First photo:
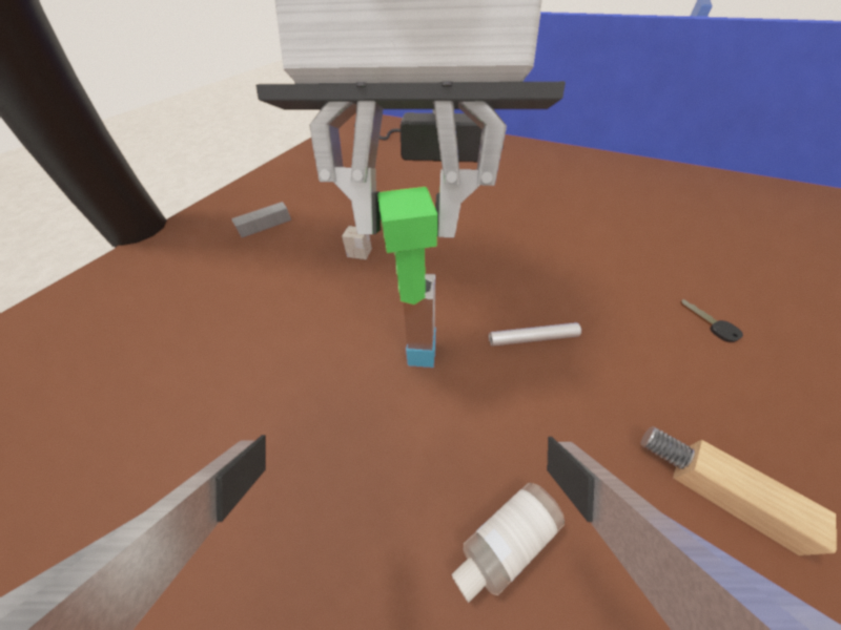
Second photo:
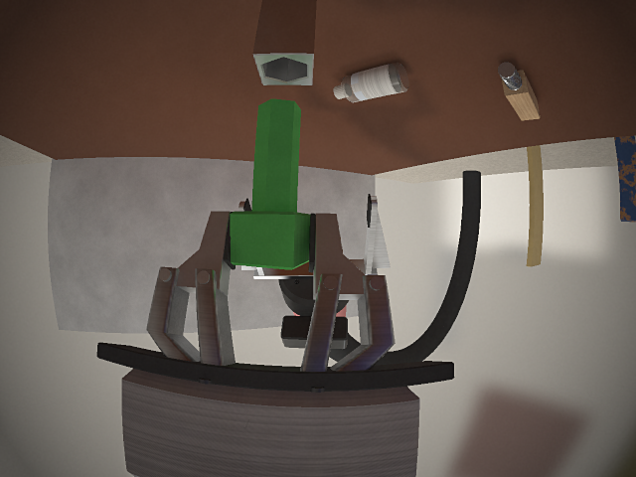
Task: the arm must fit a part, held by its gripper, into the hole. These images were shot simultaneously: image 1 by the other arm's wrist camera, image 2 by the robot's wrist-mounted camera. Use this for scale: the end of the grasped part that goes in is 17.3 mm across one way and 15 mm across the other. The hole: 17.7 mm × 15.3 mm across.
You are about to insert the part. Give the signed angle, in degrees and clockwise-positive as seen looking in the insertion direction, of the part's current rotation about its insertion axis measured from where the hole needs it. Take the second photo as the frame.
-15.8°
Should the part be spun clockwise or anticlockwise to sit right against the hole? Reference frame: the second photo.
clockwise
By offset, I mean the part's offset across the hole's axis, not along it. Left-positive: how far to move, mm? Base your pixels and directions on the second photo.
-0.8 mm
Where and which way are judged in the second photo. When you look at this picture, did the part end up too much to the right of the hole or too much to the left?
left
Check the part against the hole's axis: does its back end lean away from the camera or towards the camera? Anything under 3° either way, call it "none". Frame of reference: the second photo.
none
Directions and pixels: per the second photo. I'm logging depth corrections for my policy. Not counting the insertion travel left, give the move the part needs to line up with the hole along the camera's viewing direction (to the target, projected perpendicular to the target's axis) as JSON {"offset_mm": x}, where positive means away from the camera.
{"offset_mm": -16.0}
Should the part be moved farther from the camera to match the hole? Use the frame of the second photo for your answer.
No
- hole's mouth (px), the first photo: (419, 285)
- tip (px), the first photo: (412, 294)
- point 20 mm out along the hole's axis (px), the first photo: (418, 261)
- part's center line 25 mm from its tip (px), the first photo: (410, 262)
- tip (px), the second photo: (280, 107)
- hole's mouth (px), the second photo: (285, 71)
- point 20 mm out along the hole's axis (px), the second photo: (281, 121)
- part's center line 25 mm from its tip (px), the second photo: (276, 167)
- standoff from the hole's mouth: 7.8 mm
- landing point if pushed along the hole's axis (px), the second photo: (281, 90)
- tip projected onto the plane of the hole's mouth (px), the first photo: (412, 302)
